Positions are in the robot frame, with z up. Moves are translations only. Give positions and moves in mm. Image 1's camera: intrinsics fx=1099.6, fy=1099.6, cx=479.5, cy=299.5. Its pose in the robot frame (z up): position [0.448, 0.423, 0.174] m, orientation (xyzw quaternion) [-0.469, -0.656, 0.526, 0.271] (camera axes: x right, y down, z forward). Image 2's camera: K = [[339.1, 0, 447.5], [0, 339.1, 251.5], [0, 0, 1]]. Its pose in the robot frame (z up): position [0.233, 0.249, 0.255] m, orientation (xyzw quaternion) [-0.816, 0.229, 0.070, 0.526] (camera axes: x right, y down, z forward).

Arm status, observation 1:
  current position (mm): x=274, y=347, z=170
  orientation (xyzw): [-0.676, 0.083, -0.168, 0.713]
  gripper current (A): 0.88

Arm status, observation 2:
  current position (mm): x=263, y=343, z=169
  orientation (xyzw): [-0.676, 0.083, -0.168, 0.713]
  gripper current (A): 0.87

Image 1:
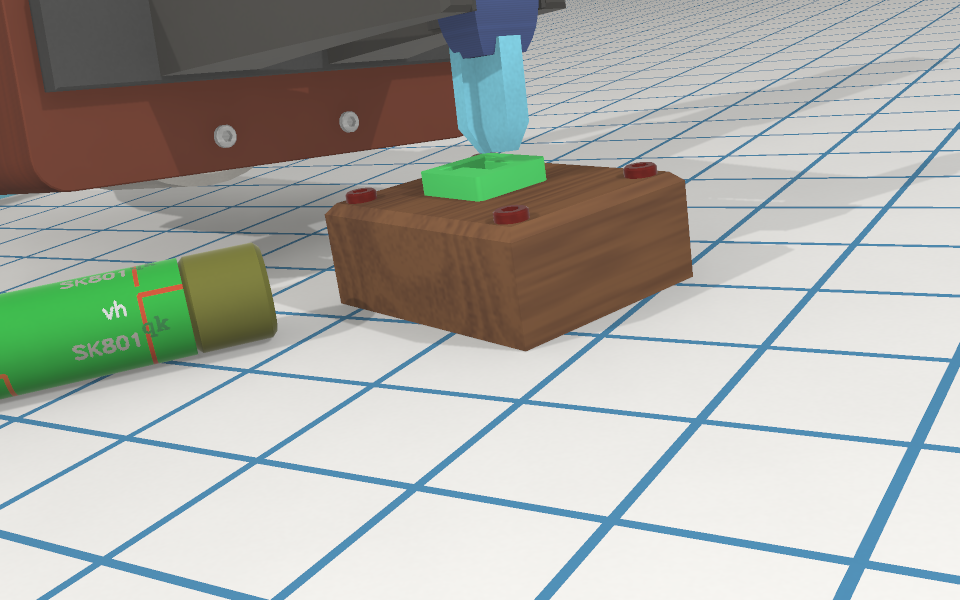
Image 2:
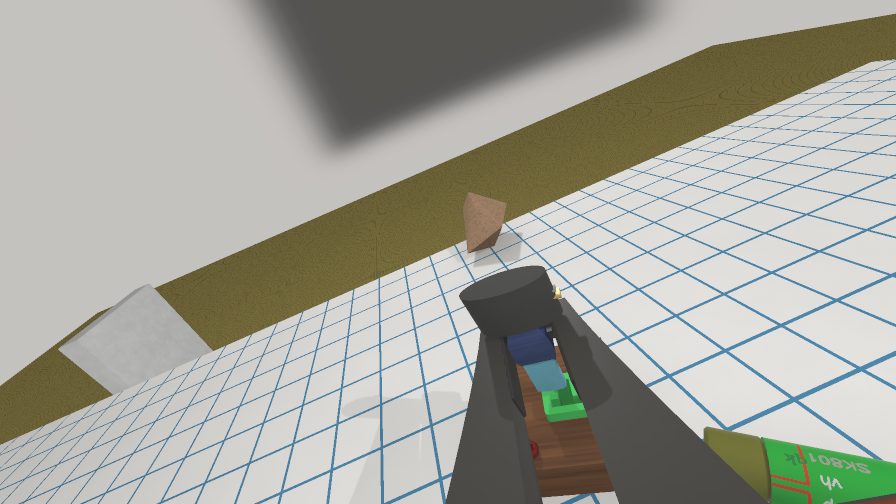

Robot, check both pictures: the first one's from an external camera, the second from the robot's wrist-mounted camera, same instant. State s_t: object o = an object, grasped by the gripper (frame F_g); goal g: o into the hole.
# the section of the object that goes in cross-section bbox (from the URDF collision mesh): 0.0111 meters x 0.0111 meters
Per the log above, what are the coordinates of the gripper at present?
x=263, y=343, z=169
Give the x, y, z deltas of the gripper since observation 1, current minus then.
x=-11, y=-4, z=-1
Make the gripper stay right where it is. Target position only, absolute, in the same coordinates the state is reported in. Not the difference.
x=263, y=343, z=169
